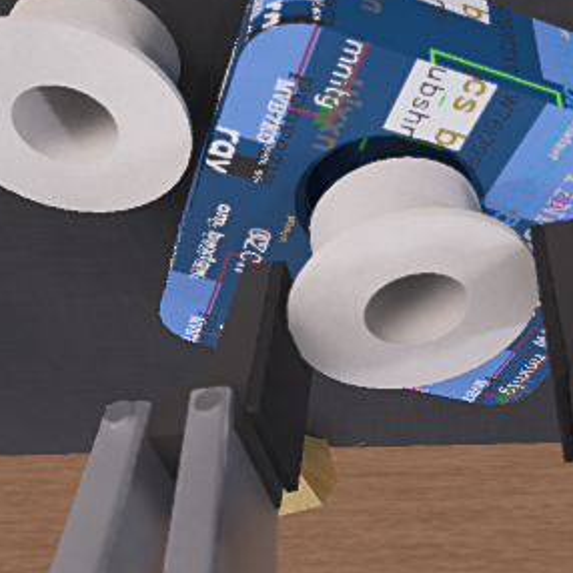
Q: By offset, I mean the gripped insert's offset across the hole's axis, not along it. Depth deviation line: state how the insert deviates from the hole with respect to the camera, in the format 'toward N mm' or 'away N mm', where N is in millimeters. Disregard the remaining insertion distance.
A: away 2 mm
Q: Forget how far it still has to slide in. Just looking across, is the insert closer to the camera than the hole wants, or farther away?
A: farther away
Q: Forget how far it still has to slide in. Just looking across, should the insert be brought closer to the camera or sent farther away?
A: closer
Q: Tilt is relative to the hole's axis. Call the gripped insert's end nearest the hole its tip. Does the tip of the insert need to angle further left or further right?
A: Further right
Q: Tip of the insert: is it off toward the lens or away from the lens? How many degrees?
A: Away from the lens, 3.6°
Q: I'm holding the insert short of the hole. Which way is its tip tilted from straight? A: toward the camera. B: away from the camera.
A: B
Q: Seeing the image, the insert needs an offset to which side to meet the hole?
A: The left
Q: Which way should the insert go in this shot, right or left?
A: It should go left.
